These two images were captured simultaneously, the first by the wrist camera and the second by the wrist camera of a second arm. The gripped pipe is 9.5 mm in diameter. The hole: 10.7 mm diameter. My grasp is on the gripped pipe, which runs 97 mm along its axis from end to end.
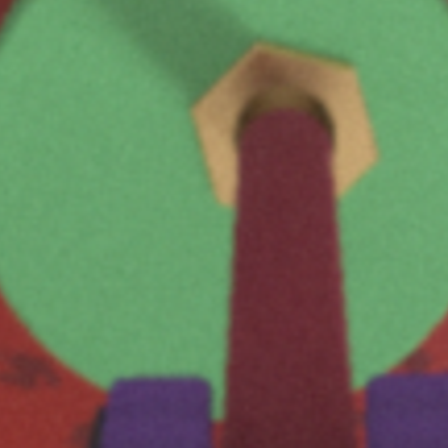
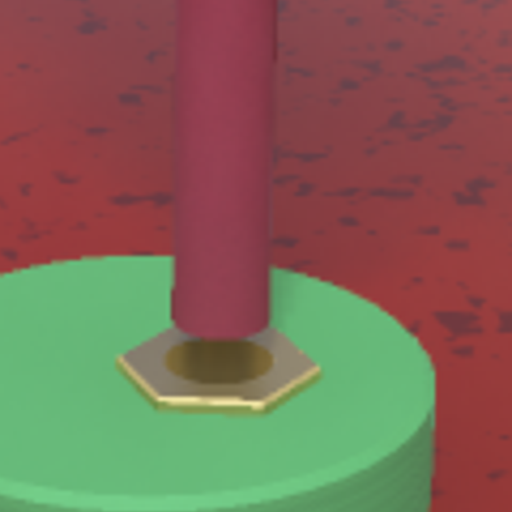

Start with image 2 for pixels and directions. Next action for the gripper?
It's lined up and straight, so guide it straight in.
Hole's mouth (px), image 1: (284, 137)
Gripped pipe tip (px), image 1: (285, 154)
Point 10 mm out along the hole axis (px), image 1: (285, 182)
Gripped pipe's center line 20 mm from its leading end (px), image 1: (286, 256)
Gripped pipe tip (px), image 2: (220, 318)
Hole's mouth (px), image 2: (219, 360)
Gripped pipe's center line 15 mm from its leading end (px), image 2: (223, 173)
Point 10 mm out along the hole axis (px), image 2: (220, 265)
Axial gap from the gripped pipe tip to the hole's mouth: 4.4 mm
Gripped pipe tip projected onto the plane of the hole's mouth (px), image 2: (220, 359)
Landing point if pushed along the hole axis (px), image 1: (284, 135)
